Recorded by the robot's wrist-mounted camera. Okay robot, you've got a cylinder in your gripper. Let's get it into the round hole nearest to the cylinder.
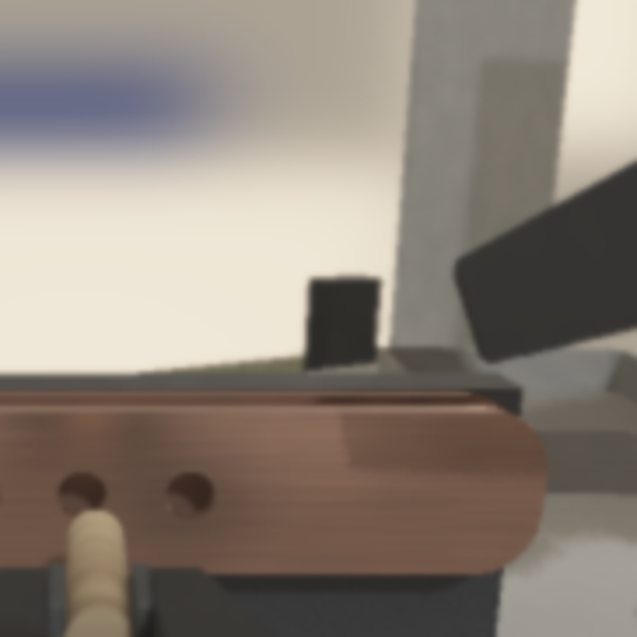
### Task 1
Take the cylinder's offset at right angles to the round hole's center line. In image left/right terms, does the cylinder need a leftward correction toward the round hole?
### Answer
Yes
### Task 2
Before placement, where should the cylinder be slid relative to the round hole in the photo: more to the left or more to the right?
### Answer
It should be slid more to the left.
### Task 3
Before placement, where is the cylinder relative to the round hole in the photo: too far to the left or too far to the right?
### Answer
It's too far to the right.
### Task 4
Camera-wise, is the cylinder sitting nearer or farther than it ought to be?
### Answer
nearer
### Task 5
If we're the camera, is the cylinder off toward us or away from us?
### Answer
toward us
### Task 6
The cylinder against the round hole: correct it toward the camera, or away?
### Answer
away
